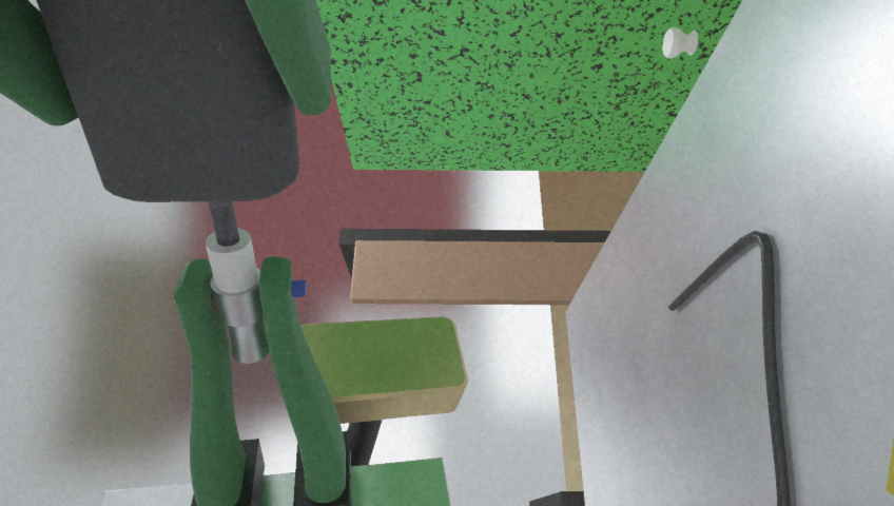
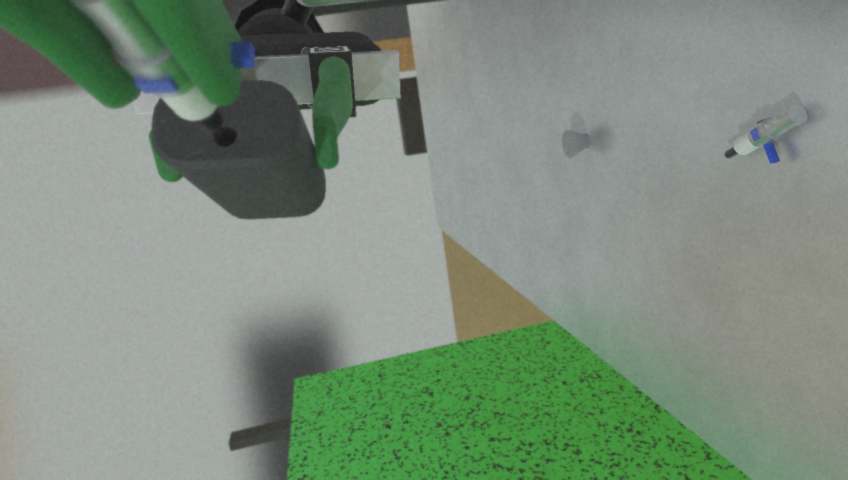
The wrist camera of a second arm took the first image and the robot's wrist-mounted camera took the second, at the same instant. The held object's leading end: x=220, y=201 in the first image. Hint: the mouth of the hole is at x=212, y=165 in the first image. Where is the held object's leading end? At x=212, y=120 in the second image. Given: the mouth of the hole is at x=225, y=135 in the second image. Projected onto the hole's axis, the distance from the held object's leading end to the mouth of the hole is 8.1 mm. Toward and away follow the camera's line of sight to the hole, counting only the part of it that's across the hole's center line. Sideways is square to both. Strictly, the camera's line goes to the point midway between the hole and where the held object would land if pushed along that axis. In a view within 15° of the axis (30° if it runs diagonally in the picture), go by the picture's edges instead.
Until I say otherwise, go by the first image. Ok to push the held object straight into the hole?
Yes. It's lined up and straight, so slide it straight in.
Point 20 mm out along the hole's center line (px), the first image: x=230, y=248
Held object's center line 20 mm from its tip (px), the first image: x=236, y=276
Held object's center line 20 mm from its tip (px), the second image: x=172, y=70
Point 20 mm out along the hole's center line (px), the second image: x=190, y=93
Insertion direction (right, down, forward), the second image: [-0.06, 0.20, 0.98]
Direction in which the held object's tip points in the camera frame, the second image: [-0.06, 0.20, 0.98]
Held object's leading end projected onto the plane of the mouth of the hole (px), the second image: x=225, y=135
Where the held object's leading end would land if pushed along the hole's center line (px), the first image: x=212, y=165
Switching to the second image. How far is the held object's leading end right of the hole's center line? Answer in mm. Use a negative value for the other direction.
0.0
